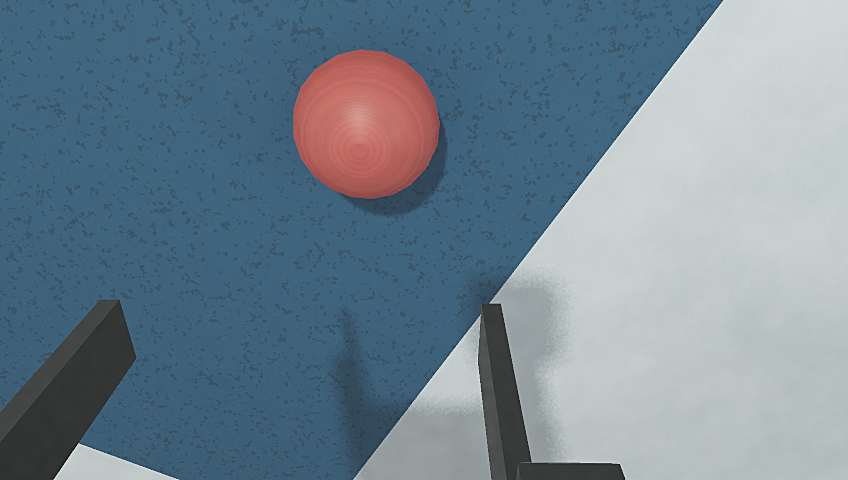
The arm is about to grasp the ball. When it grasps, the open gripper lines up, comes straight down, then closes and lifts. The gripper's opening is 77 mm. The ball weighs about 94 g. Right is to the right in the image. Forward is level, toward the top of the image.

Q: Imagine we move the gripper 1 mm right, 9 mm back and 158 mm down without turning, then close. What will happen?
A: It's held firmly, and lifts cleanly.

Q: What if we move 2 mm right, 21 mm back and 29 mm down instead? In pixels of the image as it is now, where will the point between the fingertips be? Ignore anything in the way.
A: (337, 328)
